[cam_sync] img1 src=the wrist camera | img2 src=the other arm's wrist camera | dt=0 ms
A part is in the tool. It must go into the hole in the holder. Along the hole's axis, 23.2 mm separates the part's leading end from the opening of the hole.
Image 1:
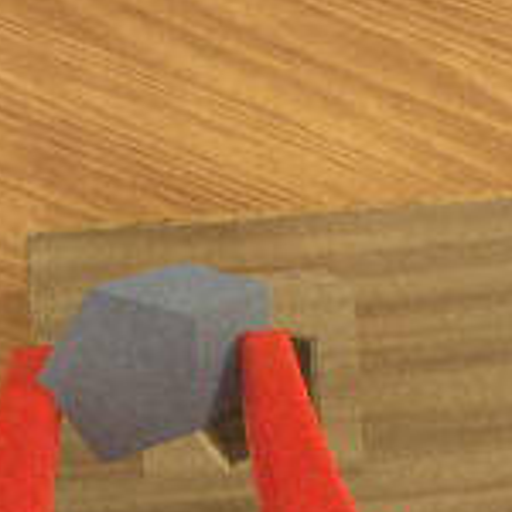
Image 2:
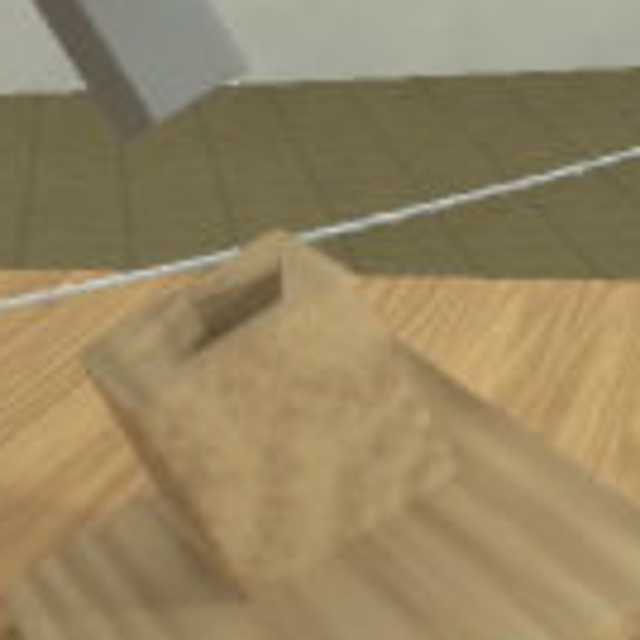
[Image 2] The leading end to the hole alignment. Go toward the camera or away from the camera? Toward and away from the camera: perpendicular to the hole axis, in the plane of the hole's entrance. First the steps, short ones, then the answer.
Leading end at (190, 104), hole at (208, 315)
Gap along the axis ≈ 23.2 mm
Pushed straight in, it lands at (276, 256)
Its miss has a component of 17.4 px away from the camera
Scale that way ≈ 2.36 px/mm
Offset = 17.4 / 2.36 = 7.4 mm
=> toward

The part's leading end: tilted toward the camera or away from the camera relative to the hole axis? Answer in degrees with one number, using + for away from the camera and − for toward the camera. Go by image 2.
-15

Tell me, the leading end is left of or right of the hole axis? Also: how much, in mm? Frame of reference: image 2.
right, 11.4 mm
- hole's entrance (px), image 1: (249, 392)
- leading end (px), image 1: (209, 331)
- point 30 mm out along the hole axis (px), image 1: (262, 426)
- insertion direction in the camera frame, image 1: [0.03, 0.04, 1.00]
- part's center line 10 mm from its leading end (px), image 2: (148, 37)
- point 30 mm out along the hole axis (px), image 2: (91, 115)
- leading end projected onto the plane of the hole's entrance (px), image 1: (205, 315)

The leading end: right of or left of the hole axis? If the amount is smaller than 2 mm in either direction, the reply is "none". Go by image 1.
left
